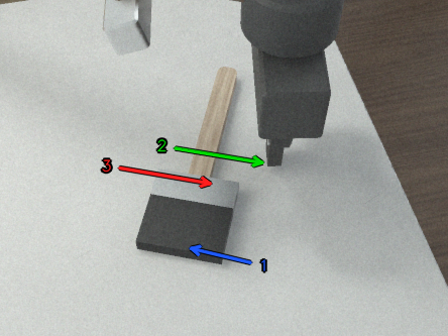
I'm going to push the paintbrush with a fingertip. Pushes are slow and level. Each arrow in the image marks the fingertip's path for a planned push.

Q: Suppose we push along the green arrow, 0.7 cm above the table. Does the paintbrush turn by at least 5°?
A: Yes
